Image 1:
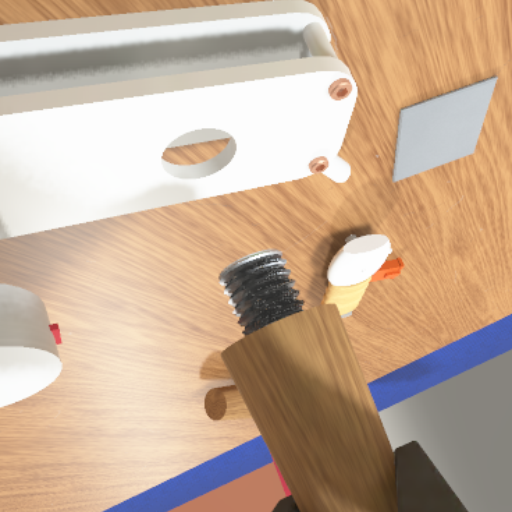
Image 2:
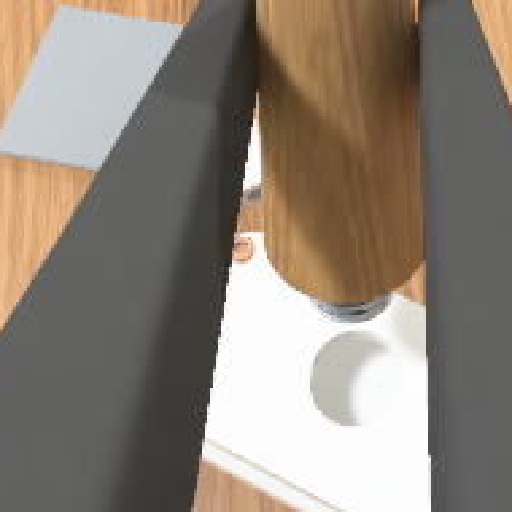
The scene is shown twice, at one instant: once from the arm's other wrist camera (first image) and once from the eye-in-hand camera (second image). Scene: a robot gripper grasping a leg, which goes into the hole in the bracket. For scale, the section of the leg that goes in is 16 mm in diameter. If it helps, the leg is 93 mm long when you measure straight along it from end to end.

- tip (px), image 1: (249, 263)
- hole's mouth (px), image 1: (199, 155)
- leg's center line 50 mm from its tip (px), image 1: (340, 467)
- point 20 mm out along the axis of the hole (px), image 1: (228, 228)
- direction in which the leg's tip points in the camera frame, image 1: [-0.42, -0.91, 0.07]
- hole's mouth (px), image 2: (355, 377)
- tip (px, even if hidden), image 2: (351, 285)
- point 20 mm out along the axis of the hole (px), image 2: (352, 338)
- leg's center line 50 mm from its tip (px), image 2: (340, 89)
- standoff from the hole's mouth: 26 mm
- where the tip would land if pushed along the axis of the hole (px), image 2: (356, 340)
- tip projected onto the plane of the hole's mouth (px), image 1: (212, 169)
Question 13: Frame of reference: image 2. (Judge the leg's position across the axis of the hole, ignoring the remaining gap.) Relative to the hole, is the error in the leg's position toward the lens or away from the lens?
Away from the lens
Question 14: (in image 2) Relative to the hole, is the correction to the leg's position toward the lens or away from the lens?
Toward the lens
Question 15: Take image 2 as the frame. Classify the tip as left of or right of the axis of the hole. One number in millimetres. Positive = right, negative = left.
1
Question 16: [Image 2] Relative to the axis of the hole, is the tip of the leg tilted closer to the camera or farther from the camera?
closer
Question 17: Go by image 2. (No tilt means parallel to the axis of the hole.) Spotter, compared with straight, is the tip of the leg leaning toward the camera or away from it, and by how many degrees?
Toward the camera, 11°
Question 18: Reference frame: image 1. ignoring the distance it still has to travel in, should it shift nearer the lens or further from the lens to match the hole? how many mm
nearer the lens, 7 mm
